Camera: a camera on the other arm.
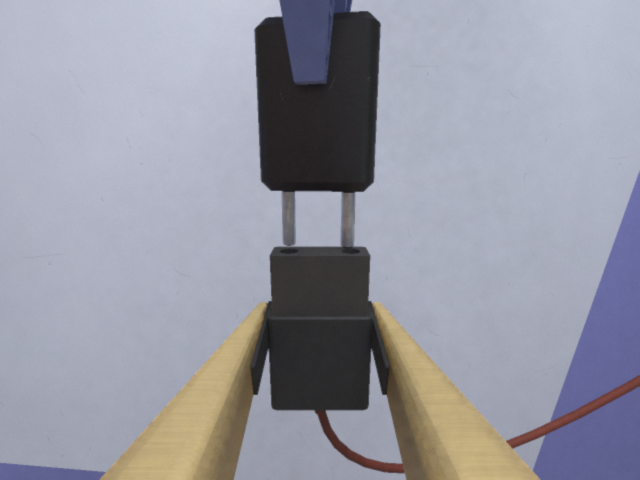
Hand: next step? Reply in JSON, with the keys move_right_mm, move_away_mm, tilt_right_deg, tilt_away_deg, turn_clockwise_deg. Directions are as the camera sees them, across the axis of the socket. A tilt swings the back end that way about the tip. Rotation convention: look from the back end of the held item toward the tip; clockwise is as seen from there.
{"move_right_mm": 0.6, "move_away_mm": -6.0, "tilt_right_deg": 0, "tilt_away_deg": 0, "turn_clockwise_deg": -8}

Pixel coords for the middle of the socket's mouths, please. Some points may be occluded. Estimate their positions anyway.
(320, 251)

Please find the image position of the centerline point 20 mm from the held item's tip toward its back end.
(317, 183)

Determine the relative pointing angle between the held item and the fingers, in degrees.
1

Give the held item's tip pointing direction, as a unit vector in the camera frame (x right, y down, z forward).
[0.00, 0.97, 0.23]

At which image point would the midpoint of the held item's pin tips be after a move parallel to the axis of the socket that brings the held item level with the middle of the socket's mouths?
(317, 246)

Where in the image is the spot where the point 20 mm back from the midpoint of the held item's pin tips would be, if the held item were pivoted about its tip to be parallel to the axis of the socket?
(317, 183)

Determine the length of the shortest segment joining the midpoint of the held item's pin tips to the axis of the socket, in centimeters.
0.61
